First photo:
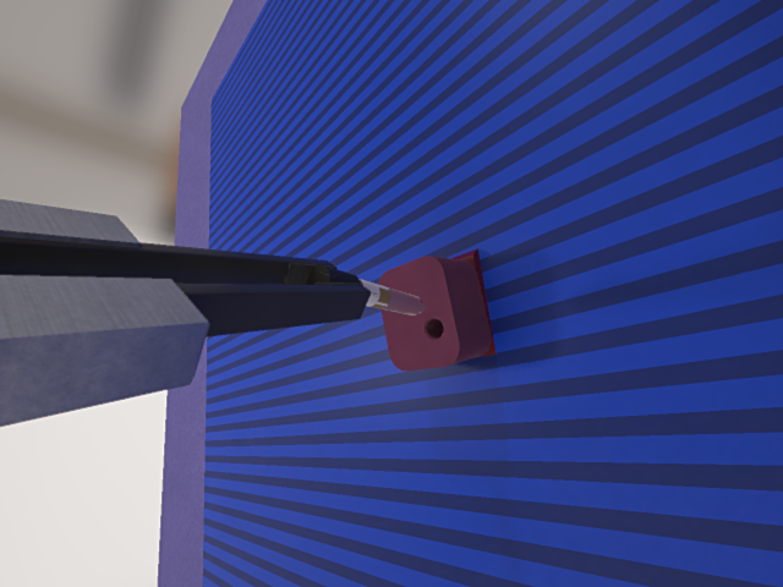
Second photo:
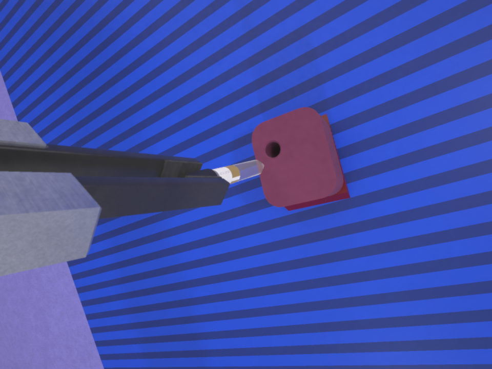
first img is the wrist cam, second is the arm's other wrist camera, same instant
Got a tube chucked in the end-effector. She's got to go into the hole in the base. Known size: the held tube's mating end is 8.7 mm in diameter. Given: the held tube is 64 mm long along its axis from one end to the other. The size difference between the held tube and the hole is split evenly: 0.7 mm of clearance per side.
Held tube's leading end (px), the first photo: (423, 308)
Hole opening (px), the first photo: (433, 328)
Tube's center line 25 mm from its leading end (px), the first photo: (391, 299)
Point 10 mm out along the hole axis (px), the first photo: (421, 330)
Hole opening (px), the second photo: (272, 149)
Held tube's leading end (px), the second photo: (262, 165)
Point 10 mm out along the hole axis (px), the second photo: (266, 147)
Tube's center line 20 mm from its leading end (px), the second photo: (244, 170)
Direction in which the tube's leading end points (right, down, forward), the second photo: [0.52, -0.19, 0.83]
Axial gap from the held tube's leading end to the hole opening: 11.2 mm
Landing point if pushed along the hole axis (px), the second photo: (269, 166)
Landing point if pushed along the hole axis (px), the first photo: (437, 307)
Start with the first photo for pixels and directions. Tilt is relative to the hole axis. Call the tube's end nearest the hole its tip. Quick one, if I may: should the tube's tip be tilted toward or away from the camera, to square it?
Toward
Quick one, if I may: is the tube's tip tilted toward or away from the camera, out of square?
Away
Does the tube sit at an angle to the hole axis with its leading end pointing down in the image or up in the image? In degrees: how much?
9 degrees down
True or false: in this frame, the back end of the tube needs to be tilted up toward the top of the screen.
False
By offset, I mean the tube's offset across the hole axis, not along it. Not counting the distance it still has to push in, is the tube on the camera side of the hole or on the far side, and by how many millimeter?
On the camera side, 3.4 mm.
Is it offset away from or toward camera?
Toward
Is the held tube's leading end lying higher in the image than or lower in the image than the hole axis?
Higher
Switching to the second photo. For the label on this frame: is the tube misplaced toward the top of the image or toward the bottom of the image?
Bottom
